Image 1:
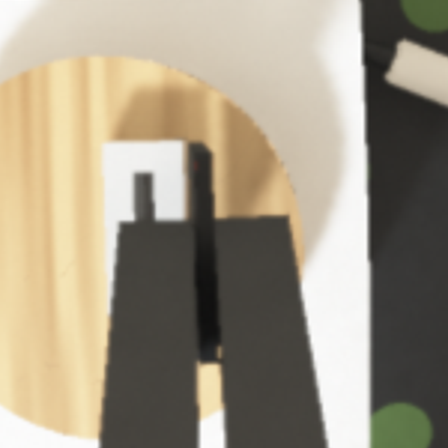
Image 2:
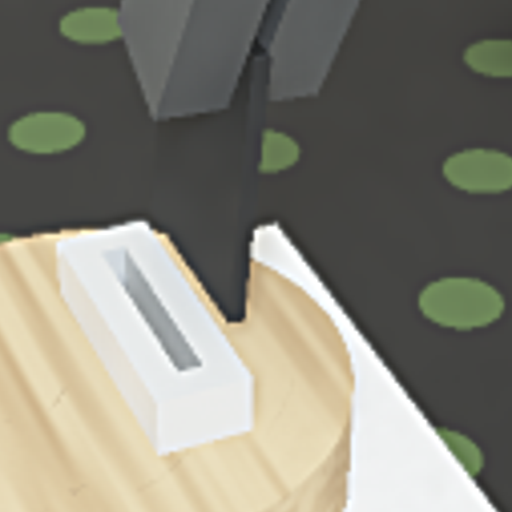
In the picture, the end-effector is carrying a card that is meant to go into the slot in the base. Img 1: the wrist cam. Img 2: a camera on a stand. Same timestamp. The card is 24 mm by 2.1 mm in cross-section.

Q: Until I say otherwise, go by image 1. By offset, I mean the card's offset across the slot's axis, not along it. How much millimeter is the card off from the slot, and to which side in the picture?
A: 7.4 mm to the right
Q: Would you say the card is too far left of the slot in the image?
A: No
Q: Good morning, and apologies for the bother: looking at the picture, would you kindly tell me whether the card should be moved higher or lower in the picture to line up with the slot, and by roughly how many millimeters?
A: Lower, by 4.7 mm
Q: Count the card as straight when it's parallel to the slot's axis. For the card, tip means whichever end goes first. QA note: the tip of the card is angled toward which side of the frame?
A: Left
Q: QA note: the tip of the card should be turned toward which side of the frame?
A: Right
